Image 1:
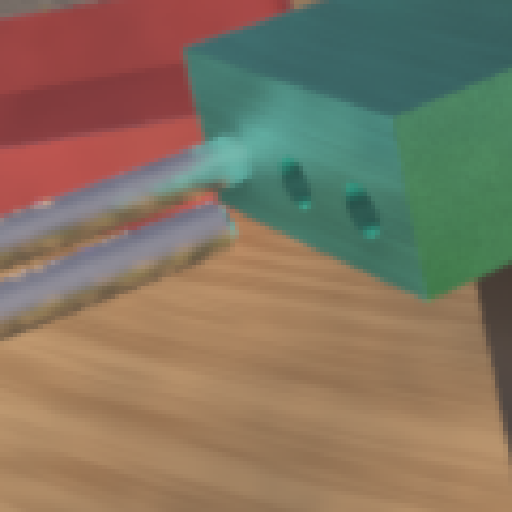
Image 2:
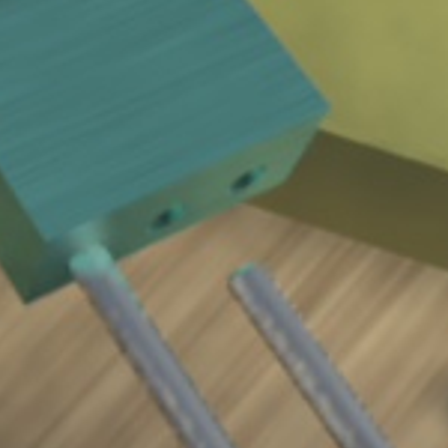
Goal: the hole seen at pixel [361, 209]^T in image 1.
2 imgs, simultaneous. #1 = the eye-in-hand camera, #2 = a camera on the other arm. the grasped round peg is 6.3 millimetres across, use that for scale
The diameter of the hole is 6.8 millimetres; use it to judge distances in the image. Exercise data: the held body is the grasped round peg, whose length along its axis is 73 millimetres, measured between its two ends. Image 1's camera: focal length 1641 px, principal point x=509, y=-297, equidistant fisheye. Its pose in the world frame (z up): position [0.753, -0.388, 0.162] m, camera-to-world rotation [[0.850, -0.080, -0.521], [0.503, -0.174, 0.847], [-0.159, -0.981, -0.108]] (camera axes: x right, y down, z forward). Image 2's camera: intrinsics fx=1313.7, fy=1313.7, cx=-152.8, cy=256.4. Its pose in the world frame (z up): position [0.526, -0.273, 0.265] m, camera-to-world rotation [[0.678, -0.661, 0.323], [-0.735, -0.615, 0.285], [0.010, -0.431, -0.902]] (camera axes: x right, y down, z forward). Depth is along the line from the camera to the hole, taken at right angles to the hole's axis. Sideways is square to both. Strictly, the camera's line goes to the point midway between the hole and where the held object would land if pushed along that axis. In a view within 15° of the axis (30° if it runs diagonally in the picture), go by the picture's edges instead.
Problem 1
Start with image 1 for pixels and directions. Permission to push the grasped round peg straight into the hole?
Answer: No. Move the grasped round peg 4.6 mm toward the bottom of the picture and 8.6 mm to the near side. Then push it straight in.
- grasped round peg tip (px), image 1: x=226, y=223
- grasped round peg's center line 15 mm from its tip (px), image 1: x=112, y=268
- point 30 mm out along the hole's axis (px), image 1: x=131, y=305
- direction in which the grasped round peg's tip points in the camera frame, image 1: [0.76, -0.19, 0.62]
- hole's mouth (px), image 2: x=246, y=179
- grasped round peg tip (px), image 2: x=241, y=270
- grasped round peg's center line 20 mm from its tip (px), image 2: x=321, y=384
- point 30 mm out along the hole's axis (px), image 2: x=365, y=342
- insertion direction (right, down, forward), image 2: [-0.46, -0.80, 0.38]
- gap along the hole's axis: 12.4 mm
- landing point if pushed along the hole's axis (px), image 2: x=194, y=203
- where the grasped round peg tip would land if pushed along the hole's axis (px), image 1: x=315, y=187
